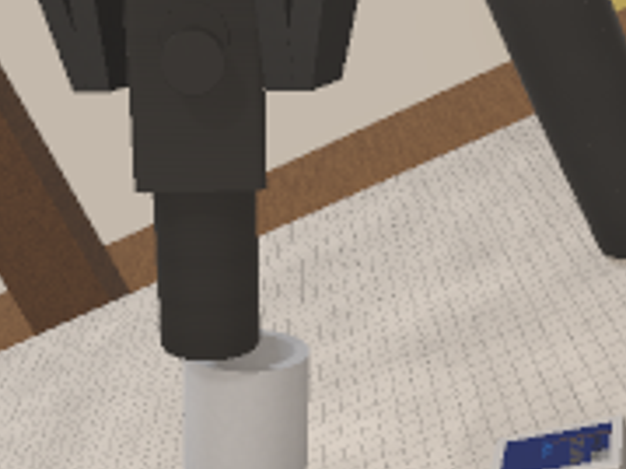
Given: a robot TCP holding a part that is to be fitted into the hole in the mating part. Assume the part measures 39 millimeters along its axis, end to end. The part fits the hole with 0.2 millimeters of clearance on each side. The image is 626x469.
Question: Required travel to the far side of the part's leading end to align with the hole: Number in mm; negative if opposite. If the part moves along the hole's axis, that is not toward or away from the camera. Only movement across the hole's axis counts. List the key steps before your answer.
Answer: Tip at (210, 344), hole at (246, 349)
Gap along the axis ≈ 2.7 mm
Pushed straight in, it lands at (210, 372)
Its miss has a component of 23.4 px to the near side
Scale that way ≈ 3.8 px/mm
Offset = 23.4 / 3.8 = 6.2 mm
So: 6.2
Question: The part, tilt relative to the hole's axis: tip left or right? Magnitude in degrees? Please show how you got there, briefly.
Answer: Tip at (210, 344)
20 mm back along its center line: (202, 119)
If it were straight, that would be at (209, 118)
The difference has a component of 7.9 px left
At about 11.96 px/mm, that's 7.9 / 11.96 = 0.7 mm
Its tail end leans asin(0.7 / 20) = 2° that way, so its tip points right
So: 2° right
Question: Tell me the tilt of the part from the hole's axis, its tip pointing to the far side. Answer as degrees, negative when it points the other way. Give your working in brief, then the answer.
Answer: If it were straight, the part would be seen about 70° from end-on
It's seen about 70° from end-on
Its tail end leans 70 - 70 = 0°
So: 0
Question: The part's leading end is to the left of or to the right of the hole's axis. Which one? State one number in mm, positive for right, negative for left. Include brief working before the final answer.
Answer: Tip at (210, 344), hole at (246, 349)
Gap along the axis ≈ 2.7 mm
Pushed straight in, it lands at (210, 372)
Its miss has a component of 35.9 px left
Scale that way ≈ 10.8 px/mm
Offset = 35.9 / 10.8 = 3.3 mm
So: -3.3
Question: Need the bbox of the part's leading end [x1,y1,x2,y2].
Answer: [163, 328, 257, 361]
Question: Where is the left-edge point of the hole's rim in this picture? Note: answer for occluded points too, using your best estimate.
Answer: (197, 349)
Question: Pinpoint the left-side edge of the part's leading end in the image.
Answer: (163, 345)
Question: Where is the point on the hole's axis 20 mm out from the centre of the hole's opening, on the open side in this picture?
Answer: (248, 139)
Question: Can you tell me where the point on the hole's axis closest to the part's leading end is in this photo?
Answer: (246, 322)
